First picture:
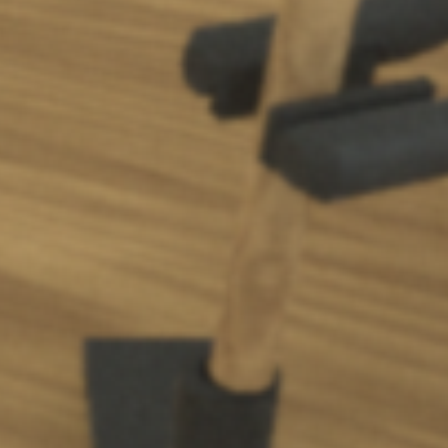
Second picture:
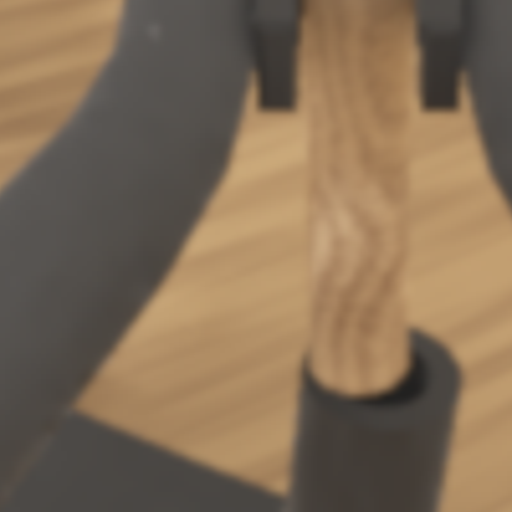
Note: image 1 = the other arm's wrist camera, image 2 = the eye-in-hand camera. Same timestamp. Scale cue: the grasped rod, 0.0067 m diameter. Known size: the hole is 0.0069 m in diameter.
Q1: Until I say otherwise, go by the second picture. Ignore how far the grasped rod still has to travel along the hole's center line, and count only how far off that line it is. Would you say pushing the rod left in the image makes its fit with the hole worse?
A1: Yes
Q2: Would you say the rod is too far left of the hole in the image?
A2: Yes
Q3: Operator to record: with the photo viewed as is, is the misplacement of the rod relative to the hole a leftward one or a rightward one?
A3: Leftward
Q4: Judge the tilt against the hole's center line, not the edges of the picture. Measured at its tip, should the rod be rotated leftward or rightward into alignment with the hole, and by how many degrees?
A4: Leftward, 5°
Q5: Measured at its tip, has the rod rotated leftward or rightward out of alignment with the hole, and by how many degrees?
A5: Rightward, 5°
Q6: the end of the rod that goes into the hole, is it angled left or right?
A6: right
